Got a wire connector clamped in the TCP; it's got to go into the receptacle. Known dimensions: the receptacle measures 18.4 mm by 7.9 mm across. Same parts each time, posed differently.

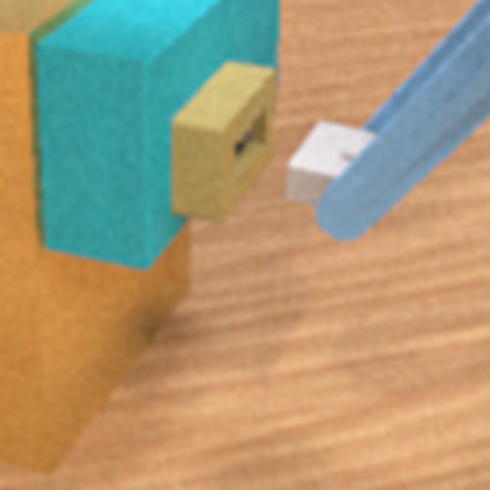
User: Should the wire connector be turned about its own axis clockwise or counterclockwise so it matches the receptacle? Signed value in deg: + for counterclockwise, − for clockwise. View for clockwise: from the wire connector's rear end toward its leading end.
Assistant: -4
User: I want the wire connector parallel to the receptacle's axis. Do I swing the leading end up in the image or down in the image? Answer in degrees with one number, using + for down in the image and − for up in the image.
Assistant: 3
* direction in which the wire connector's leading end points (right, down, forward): [-0.91, -0.23, 0.35]

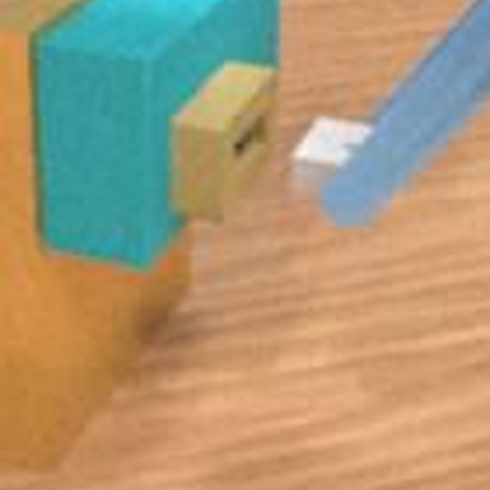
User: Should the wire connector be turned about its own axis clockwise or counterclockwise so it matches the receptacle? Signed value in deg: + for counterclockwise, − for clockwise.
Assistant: 0
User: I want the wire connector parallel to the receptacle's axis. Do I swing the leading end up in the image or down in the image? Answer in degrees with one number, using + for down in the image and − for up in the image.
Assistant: 0
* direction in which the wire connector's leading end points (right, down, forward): [-0.93, -0.17, 0.33]

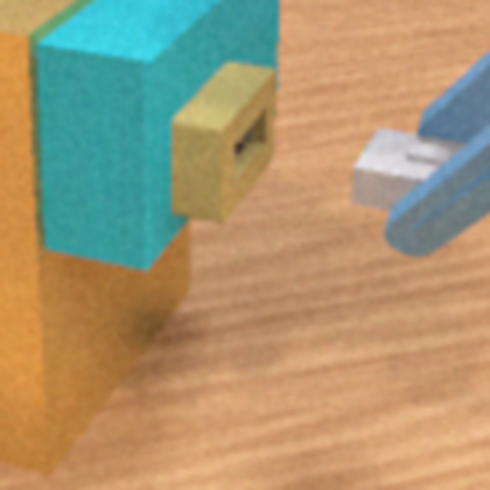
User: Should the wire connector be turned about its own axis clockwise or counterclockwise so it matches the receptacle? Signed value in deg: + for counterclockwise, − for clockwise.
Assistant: 0
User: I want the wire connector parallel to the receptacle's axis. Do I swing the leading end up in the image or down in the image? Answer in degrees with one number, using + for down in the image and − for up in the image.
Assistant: 0
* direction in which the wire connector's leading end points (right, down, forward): [-0.93, -0.18, 0.33]

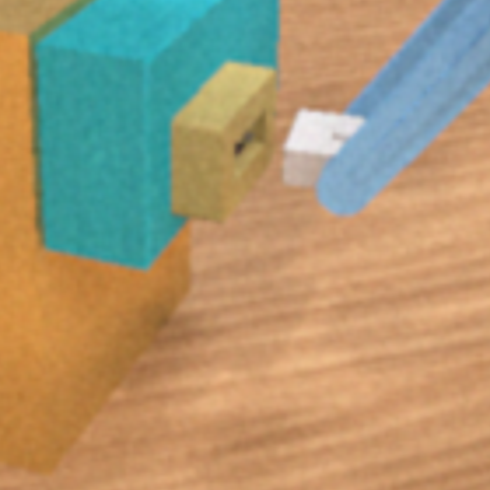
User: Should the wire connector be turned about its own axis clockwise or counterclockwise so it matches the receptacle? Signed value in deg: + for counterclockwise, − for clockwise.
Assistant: 0
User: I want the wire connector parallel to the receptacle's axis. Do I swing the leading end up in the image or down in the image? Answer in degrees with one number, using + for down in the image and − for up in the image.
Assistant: -2
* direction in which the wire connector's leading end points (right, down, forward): [-0.97, -0.13, 0.21]

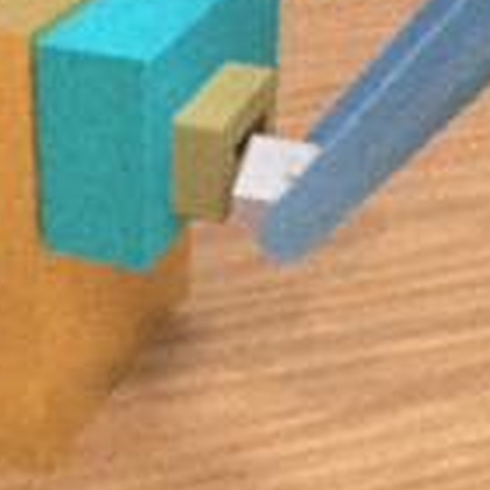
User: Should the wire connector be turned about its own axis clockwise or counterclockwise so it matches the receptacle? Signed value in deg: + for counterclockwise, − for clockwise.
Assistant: -12
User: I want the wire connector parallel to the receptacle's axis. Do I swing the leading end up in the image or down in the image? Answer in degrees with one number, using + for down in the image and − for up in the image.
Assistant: -1
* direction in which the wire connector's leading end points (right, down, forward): [-0.97, -0.16, 0.19]

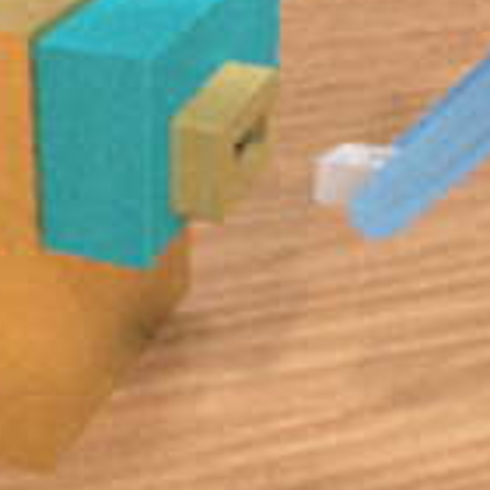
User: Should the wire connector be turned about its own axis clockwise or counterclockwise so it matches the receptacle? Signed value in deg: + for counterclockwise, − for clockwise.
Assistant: 14
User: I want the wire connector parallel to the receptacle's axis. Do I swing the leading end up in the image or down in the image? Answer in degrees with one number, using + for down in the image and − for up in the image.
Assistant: -3
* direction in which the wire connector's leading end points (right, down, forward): [-0.92, -0.11, 0.37]
